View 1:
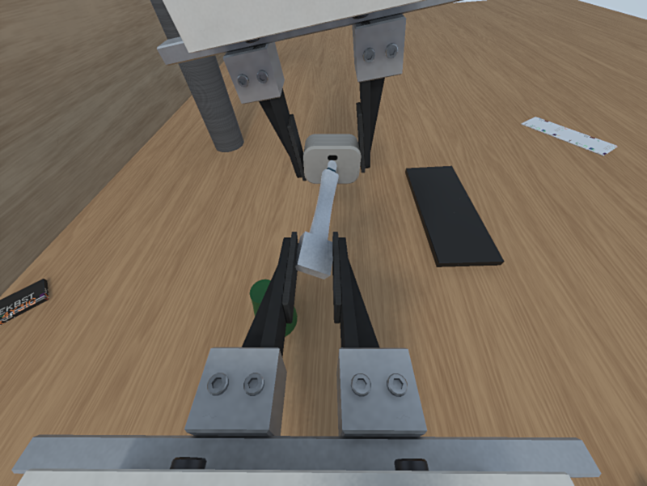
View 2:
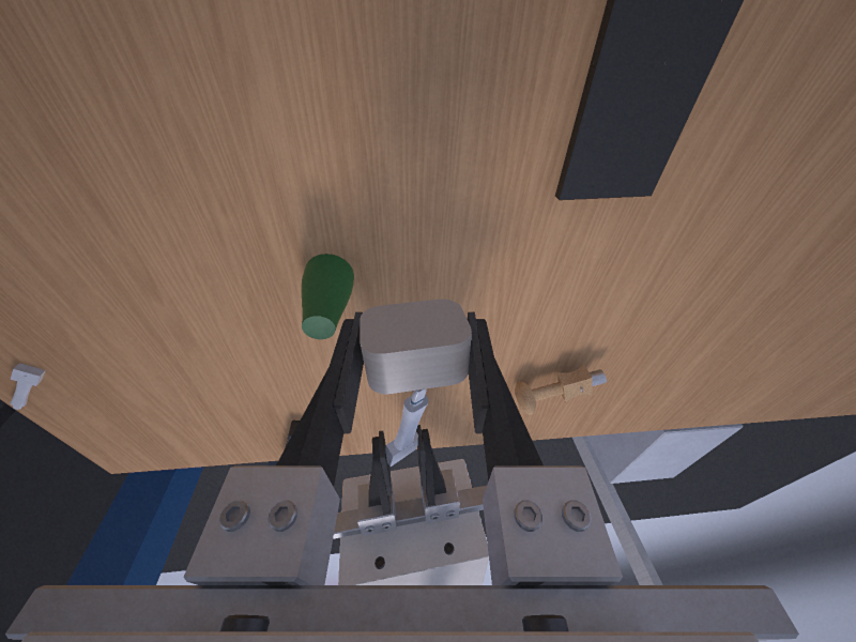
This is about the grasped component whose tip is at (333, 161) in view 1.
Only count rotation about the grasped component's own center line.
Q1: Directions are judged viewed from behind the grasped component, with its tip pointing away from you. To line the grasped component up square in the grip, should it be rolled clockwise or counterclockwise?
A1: Counterclockwise
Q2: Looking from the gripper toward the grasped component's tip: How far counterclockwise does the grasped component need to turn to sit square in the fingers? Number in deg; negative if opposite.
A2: 26.4
